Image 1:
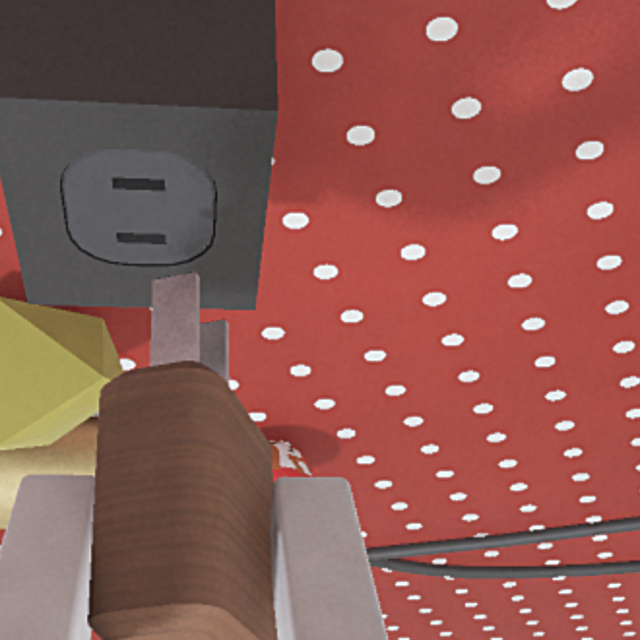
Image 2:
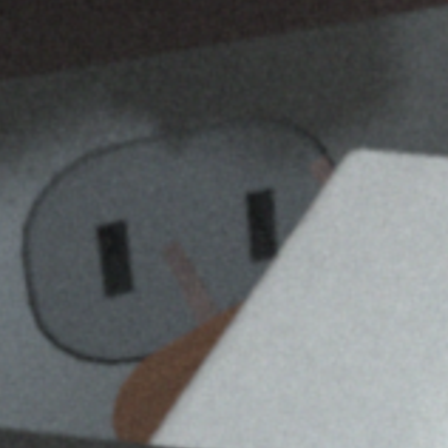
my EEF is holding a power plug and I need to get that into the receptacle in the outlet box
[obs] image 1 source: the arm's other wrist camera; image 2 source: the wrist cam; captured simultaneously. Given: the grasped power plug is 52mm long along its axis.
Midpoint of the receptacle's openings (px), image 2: (190, 242)
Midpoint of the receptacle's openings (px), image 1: (140, 212)
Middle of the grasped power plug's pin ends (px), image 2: (258, 228)
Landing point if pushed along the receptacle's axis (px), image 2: (215, 158)
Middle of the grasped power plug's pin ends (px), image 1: (192, 301)
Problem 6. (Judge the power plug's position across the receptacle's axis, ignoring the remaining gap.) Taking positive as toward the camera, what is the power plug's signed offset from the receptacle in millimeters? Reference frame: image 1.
-2.5 mm
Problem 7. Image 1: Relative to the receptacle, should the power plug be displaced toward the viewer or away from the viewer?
Toward the viewer
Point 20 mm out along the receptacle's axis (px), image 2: (254, 363)
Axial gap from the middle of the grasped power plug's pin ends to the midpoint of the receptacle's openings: 13.2 mm
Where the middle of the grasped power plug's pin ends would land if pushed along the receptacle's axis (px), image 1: (193, 225)
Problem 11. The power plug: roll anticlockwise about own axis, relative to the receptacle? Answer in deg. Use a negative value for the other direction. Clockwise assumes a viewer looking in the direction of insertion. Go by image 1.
+20
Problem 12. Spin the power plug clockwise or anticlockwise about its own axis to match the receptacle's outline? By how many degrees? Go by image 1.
Clockwise, 20°
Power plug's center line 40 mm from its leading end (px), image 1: (189, 569)
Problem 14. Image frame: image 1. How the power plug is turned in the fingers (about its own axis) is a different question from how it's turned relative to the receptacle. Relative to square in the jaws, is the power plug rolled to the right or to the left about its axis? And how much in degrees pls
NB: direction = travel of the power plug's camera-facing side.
Left, 20°
